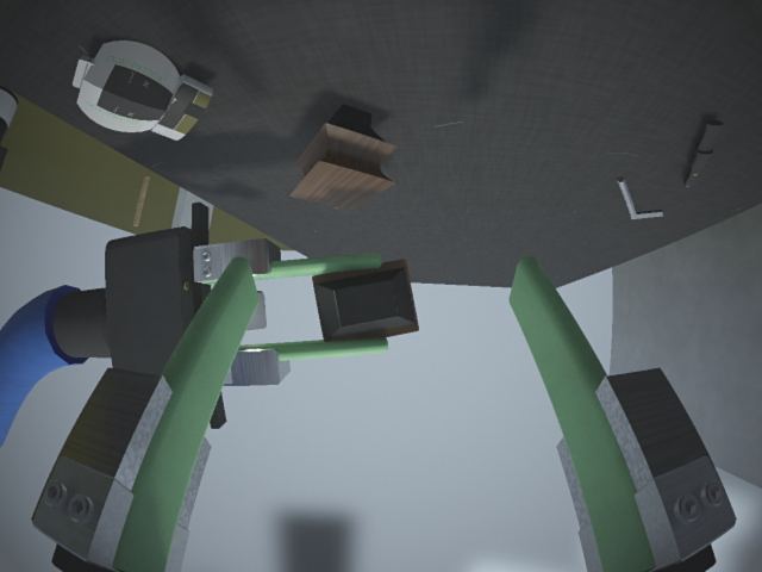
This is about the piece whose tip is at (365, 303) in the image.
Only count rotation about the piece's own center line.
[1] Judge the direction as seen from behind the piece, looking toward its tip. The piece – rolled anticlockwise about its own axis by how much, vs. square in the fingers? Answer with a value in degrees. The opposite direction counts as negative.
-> -6
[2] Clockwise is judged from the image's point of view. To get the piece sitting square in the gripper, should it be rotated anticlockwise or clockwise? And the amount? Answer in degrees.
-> Clockwise, 6 degrees
